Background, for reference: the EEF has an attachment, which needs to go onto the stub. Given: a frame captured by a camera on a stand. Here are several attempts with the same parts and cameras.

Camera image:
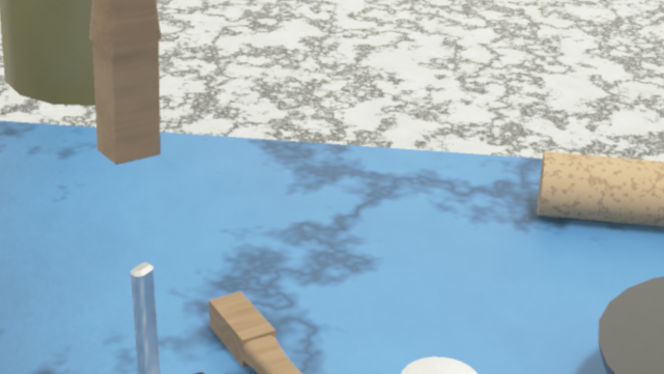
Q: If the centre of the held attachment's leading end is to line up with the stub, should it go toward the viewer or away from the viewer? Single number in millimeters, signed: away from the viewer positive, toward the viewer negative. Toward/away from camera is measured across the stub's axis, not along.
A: -1

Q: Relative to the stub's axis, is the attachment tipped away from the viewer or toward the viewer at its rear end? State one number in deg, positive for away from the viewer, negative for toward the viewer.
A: 2

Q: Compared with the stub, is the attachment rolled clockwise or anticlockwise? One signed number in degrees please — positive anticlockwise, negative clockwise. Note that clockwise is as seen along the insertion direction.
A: -18

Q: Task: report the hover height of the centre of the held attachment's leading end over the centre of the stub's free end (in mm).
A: 26

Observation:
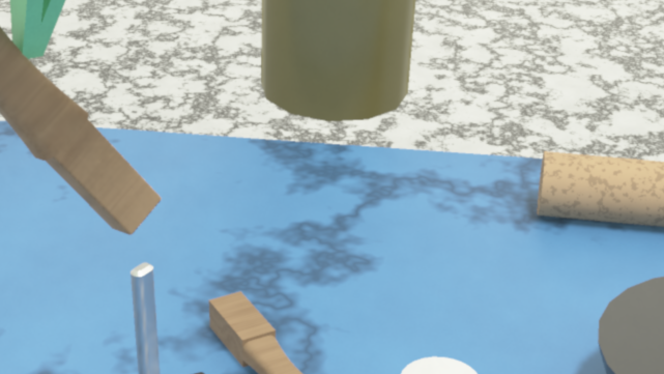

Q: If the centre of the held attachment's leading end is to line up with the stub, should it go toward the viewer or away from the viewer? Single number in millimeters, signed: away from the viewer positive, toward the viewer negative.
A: -2

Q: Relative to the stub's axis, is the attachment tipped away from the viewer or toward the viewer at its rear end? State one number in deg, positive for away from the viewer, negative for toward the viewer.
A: -5

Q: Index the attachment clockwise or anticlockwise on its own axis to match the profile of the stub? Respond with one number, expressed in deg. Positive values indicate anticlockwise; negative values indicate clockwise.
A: 11

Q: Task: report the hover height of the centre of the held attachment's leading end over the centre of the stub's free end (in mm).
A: 12

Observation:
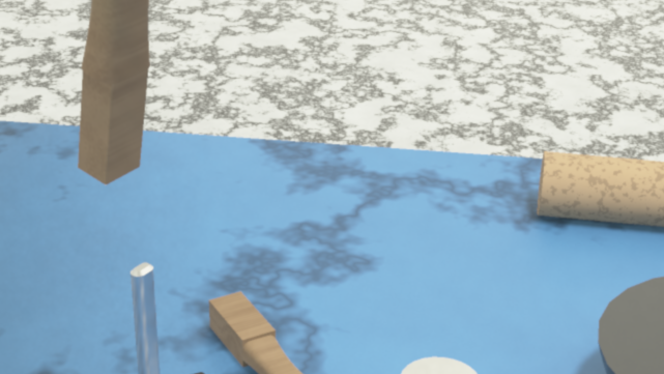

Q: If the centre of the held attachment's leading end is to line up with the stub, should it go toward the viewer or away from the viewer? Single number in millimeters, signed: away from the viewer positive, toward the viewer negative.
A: -5

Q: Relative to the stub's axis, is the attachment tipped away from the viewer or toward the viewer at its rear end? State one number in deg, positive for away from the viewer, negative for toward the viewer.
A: -9

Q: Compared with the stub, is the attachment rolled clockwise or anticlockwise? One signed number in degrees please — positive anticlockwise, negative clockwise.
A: 0

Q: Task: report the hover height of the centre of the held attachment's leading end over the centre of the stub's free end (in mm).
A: 21

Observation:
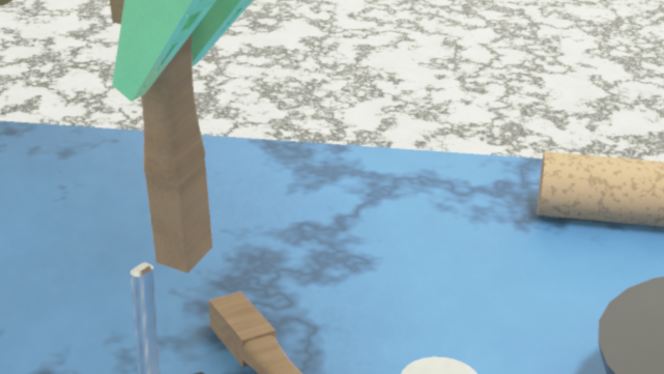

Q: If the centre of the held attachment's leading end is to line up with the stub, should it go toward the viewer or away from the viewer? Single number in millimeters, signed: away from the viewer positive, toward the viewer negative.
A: -1

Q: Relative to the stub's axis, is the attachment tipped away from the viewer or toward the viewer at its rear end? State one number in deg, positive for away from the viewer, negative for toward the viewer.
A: -7

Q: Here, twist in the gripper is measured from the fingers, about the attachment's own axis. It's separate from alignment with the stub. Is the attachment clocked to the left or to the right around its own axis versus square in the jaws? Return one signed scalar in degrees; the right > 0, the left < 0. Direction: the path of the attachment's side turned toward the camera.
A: 0

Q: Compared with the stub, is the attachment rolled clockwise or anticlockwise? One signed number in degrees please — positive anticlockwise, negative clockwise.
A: 8

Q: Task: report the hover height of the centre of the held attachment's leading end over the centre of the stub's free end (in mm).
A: 1

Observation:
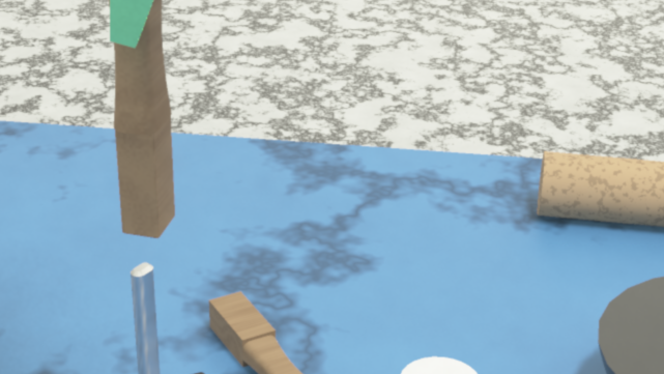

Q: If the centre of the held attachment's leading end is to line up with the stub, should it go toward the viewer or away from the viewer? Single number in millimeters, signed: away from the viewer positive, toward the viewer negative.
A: -2

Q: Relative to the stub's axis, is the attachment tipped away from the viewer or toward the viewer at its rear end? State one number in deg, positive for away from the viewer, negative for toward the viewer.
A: -1

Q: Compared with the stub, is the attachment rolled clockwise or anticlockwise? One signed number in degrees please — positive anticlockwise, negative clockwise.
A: 22

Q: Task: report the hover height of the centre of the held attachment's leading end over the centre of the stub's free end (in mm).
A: 9

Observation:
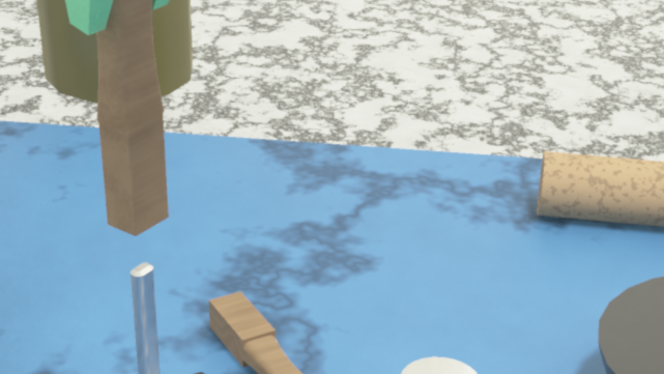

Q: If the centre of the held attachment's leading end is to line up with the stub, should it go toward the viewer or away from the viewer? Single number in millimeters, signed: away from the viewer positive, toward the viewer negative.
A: 0

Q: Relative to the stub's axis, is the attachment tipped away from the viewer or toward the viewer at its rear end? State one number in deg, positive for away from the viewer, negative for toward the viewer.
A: 0

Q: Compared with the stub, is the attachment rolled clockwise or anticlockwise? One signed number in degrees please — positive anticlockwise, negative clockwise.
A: 0

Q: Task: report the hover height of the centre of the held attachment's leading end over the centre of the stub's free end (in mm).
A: 11
